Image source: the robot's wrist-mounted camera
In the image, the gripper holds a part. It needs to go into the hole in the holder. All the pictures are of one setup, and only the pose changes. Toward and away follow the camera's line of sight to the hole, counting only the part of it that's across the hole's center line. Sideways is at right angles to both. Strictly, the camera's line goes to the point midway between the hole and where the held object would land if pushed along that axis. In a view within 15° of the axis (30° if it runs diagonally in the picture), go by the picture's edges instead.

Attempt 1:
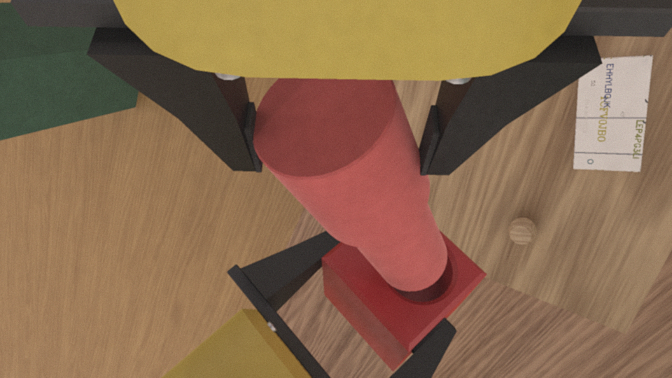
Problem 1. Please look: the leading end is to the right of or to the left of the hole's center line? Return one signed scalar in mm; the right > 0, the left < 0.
-4.9

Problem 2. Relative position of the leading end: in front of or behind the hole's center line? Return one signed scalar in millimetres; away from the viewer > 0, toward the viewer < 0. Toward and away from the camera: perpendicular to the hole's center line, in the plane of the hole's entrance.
-2.9

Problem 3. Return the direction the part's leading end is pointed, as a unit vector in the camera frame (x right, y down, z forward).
[0.34, 0.45, 0.83]

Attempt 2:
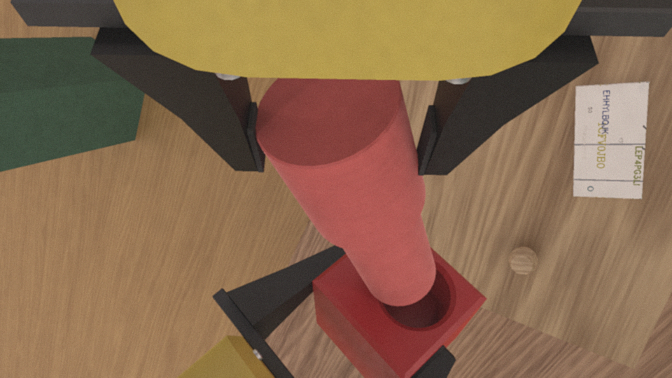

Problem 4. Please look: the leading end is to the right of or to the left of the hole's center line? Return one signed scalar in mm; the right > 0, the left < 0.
-9.0

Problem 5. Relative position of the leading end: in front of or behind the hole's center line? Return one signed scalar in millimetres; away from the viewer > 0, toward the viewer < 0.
2.6

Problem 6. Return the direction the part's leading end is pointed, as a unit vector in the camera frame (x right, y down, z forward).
[0.28, 0.52, 0.81]

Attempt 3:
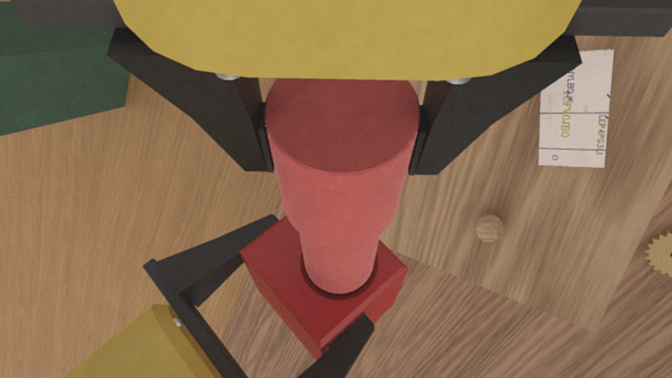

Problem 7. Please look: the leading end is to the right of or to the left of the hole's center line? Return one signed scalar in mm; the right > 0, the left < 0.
0.0

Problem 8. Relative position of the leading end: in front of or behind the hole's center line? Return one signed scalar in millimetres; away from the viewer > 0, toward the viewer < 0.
0.0

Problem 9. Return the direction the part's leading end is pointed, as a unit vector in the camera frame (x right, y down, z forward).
[0.00, 0.47, 0.88]

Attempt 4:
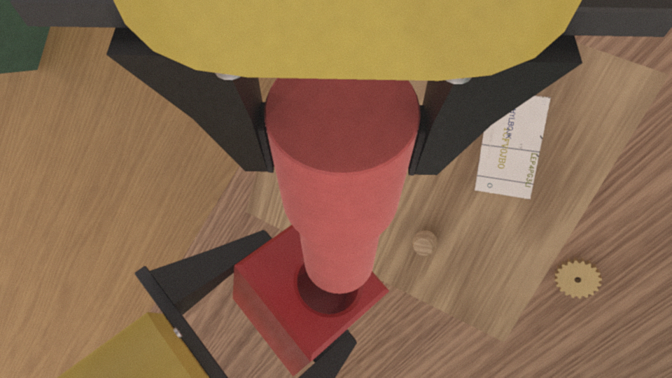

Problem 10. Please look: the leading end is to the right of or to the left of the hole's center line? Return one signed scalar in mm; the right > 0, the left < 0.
0.0

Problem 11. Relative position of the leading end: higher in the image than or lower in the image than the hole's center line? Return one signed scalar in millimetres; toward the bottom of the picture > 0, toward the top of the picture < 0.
-2.5

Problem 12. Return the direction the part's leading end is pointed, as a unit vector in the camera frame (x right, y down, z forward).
[0.00, 0.47, 0.88]

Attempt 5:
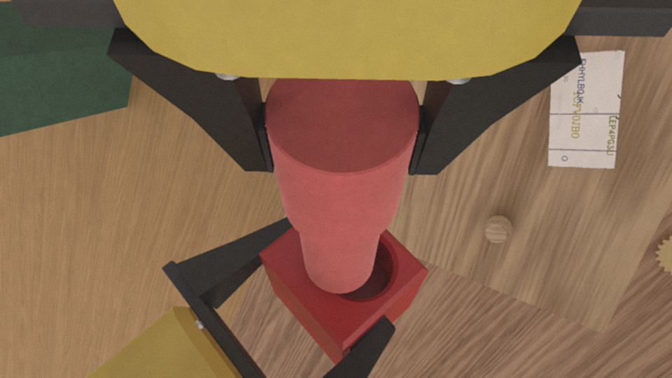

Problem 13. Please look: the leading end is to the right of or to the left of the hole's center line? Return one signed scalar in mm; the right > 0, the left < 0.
-9.0

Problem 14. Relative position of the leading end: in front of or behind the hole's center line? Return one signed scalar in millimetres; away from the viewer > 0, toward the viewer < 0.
0.1

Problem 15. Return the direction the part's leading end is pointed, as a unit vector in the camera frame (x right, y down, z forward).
[0.00, 0.47, 0.88]

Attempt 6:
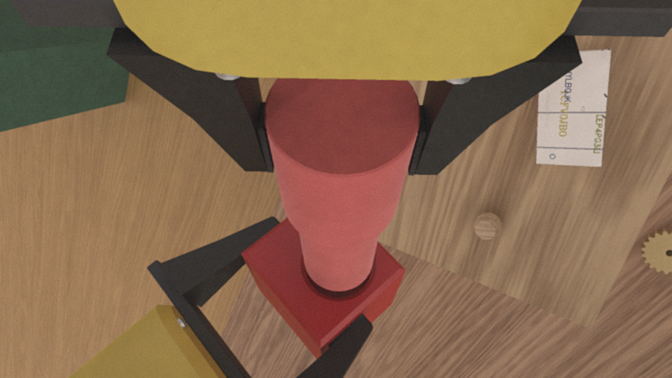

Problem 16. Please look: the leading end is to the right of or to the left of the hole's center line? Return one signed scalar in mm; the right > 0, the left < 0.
0.0

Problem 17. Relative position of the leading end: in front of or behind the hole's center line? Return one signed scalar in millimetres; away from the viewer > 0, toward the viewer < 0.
0.0

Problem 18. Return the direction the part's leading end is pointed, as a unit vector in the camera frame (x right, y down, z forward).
[0.00, 0.46, 0.89]

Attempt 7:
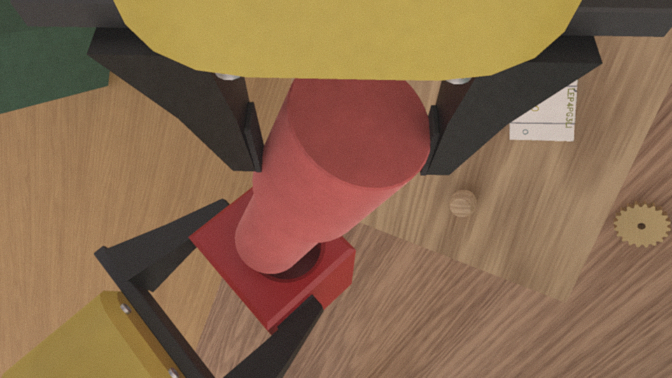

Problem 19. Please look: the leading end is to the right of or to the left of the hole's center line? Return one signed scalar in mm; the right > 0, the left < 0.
-6.7

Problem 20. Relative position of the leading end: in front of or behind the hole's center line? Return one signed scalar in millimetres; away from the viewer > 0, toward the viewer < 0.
2.8

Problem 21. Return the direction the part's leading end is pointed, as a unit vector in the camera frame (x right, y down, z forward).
[-0.33, 0.37, 0.87]

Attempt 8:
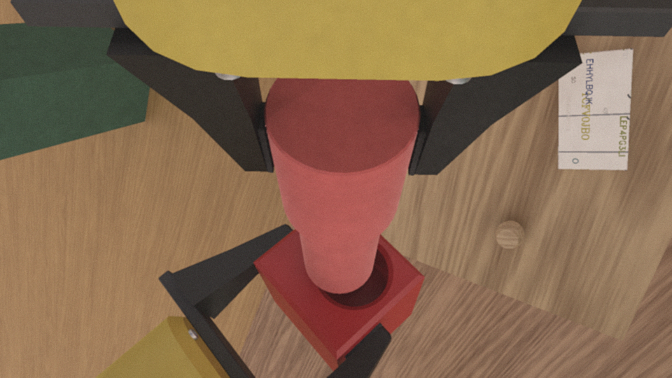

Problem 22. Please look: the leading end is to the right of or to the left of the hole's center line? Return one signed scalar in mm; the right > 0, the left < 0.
-6.2

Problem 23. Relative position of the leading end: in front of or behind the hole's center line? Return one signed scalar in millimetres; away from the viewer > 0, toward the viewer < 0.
4.8

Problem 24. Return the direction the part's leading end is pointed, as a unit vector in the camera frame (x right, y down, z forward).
[0.00, 0.47, 0.88]
